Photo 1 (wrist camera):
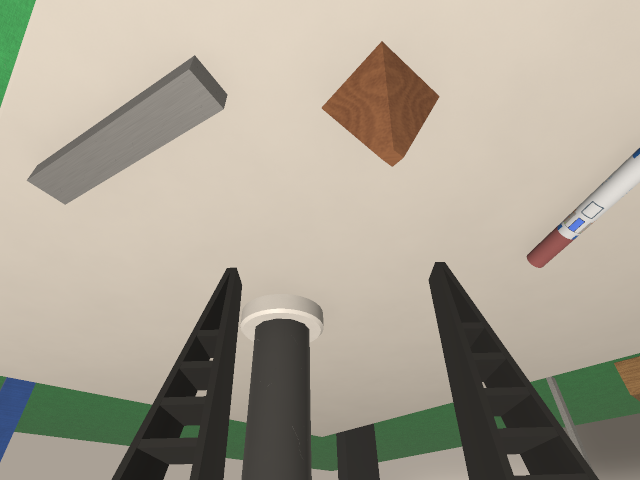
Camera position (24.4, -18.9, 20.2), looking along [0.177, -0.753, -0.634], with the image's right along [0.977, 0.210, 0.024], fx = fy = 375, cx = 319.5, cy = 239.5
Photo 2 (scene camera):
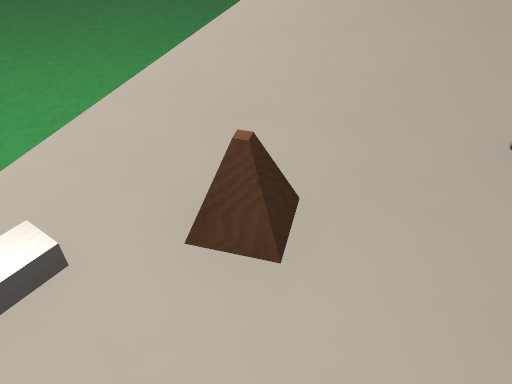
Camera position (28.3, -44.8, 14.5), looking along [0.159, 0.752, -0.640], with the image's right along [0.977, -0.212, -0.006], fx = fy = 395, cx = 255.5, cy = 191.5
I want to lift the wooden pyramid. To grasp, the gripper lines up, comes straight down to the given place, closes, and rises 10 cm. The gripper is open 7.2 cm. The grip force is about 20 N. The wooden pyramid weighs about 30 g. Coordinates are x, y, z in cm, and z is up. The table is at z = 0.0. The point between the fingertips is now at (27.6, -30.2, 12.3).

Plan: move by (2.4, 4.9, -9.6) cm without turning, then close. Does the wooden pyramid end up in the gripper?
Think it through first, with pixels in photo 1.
Open fingertips: (322, 42) and (481, 39)
Their height above the table: 2.6 cm
Way in: clear.
Between the pads: nothing. They close 2.0 cm to the side of it.
Answer: No
